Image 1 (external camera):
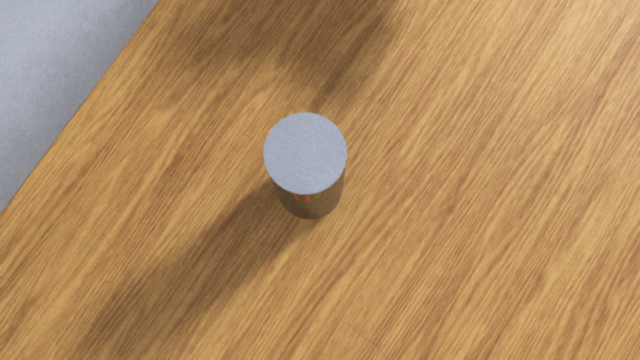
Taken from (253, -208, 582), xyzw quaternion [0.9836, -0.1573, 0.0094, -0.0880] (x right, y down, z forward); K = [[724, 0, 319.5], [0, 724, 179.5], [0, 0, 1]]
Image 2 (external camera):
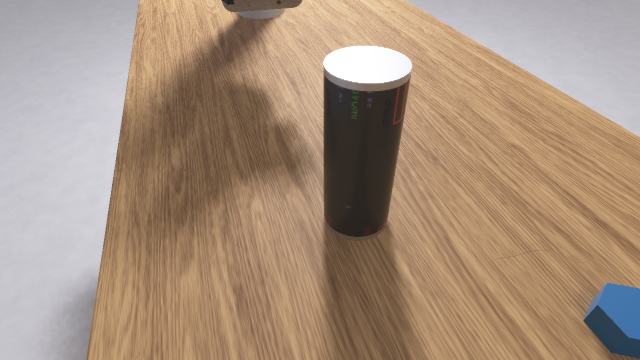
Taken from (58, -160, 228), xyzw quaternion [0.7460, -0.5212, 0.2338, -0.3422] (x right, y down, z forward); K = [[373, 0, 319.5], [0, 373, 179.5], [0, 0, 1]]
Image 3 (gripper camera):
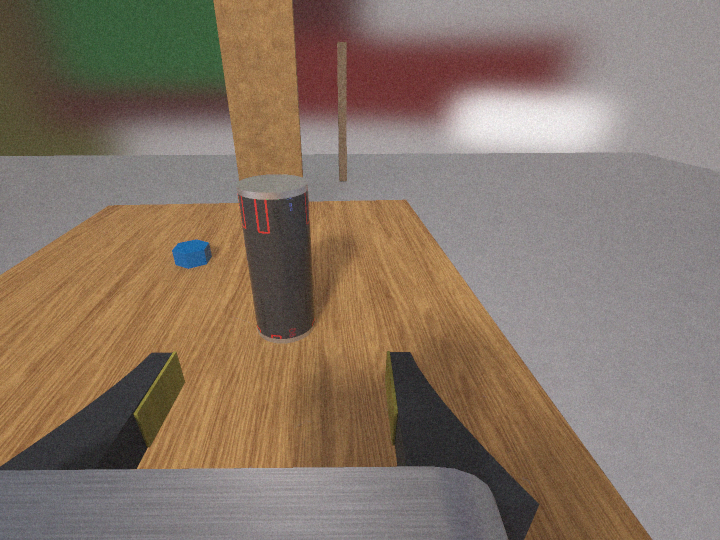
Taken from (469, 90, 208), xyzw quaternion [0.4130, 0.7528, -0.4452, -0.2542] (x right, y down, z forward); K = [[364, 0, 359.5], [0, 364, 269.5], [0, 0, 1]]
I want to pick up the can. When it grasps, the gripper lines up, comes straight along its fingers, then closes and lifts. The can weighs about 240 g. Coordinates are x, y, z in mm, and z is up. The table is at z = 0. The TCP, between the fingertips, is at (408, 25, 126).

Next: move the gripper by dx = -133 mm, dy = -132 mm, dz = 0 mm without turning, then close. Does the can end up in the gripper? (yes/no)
yes

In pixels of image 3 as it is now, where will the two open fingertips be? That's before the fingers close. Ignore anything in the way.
(230, 194) and (315, 195)

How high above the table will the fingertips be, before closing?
126 mm

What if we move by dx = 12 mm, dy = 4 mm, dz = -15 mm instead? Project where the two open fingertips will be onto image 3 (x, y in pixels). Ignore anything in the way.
(164, 432) and (376, 430)

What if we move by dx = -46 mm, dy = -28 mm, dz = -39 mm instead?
(246, 347) and (376, 347)

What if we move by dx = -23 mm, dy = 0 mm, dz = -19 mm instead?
(245, 367) and (411, 367)

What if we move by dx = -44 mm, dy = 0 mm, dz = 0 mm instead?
(279, 301) and (437, 301)
